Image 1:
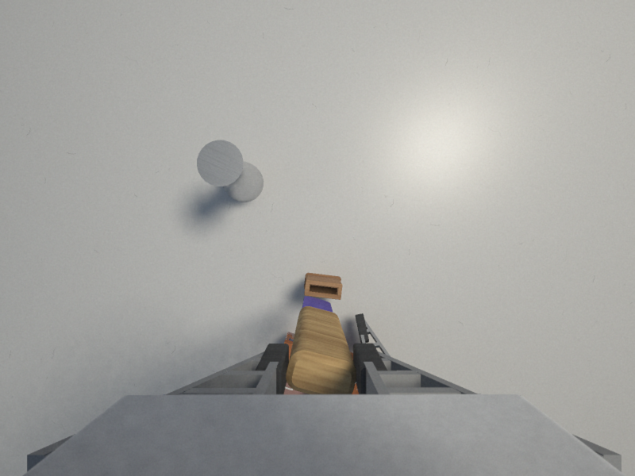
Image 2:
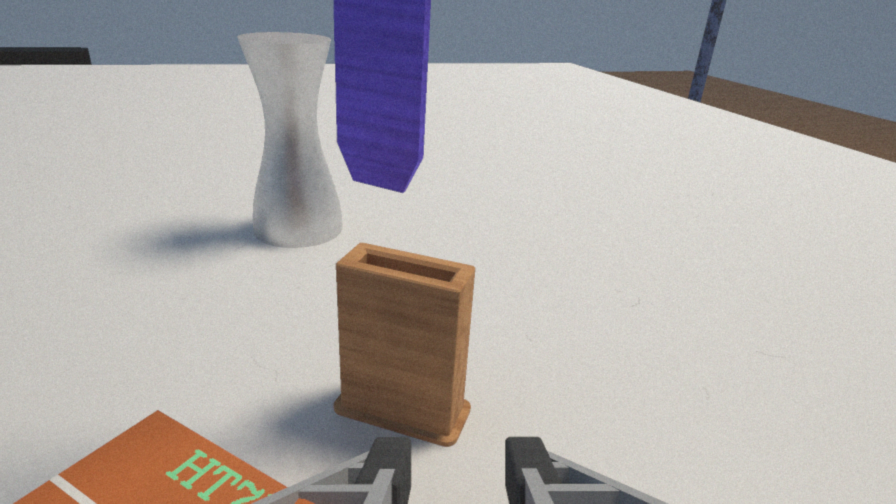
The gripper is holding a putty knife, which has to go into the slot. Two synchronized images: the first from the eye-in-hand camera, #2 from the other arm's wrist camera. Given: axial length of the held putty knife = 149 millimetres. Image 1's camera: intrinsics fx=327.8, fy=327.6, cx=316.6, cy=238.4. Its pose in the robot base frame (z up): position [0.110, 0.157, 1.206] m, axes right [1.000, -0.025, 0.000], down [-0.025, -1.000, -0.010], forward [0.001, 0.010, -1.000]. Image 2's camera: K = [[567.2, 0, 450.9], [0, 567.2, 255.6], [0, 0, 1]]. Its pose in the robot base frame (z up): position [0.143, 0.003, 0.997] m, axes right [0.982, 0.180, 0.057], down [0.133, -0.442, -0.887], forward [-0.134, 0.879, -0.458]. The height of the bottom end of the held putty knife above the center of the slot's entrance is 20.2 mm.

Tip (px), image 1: (316, 299)
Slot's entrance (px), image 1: (323, 289)
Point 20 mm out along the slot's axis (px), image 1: (323, 293)
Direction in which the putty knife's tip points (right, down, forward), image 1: [-0.01, 0.02, 1.00]
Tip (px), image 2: (378, 186)
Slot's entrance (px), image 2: (406, 264)
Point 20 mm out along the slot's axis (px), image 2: (408, 183)
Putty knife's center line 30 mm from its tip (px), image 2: (380, 37)
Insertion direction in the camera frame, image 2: [-0.06, 0.89, 0.46]
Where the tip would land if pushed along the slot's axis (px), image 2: (378, 269)
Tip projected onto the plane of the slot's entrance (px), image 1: (316, 294)
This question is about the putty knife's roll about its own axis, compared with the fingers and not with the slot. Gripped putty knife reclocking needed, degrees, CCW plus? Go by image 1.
+15°
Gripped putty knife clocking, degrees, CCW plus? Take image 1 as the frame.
-15°
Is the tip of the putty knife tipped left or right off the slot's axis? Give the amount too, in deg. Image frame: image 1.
Left, 1°
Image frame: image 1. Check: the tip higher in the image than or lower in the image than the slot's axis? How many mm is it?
Lower, 4 mm
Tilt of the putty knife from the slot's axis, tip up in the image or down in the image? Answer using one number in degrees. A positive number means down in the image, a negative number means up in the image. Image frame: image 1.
0
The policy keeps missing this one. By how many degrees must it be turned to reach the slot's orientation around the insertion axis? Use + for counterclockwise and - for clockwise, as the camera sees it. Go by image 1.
8°
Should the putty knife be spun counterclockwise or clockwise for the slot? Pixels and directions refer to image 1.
Counterclockwise
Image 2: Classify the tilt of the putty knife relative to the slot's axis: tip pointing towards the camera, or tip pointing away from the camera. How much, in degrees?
0°
